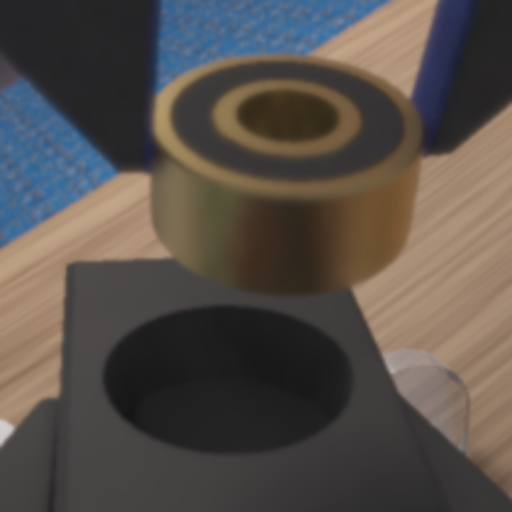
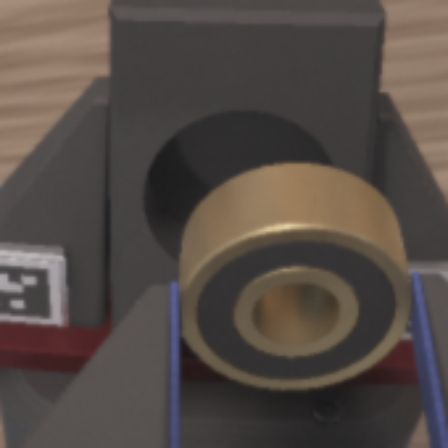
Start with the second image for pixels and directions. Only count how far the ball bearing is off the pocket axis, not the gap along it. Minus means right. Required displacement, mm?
5 mm
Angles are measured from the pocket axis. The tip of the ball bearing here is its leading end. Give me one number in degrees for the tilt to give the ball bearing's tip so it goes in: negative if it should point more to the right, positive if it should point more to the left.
+2°
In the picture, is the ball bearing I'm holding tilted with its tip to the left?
No
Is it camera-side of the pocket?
Yes.
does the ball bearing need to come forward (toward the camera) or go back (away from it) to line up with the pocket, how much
back, 2 mm
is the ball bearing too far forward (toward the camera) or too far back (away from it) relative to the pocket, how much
too far forward, 2 mm
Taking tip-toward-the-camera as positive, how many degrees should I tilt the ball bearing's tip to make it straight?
-10 degrees
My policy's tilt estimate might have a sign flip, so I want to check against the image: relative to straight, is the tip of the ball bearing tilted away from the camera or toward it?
The tip is tilted toward the camera.
